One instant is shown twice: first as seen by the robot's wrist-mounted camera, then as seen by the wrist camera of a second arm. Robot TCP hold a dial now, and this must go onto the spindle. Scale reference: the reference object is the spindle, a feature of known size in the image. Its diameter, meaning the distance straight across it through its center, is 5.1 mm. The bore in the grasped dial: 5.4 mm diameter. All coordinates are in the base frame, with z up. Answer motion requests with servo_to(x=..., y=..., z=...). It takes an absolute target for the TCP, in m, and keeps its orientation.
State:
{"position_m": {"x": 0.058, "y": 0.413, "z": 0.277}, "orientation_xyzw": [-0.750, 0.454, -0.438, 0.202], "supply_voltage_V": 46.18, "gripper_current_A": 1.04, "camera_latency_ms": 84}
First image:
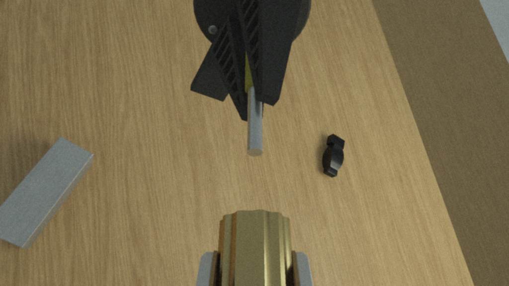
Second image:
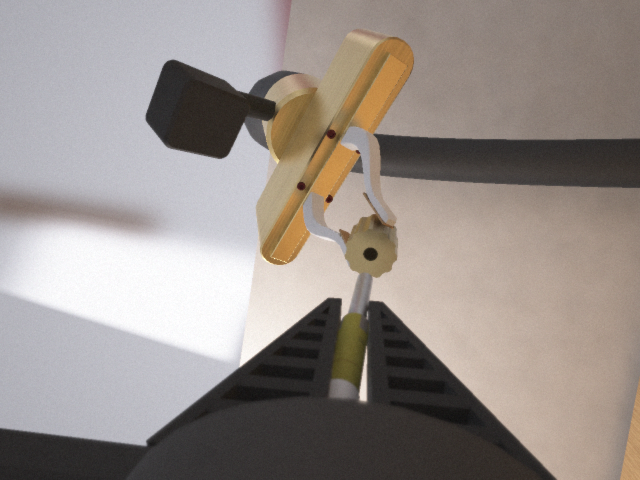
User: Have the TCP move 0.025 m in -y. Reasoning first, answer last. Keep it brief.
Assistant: Now at {"x": 0.058, "y": 0.413, "z": 0.277}
Move by {"x": 0.000, "y": -0.025, "z": 0.000}
x: 0.058 + 0.000 = 0.058
y: 0.413 - 0.025 = 0.388
z: 0.277 + 0.000 = 0.277
=> servo_to(x=0.058, y=0.388, z=0.277)
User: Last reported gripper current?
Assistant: 1.04 A
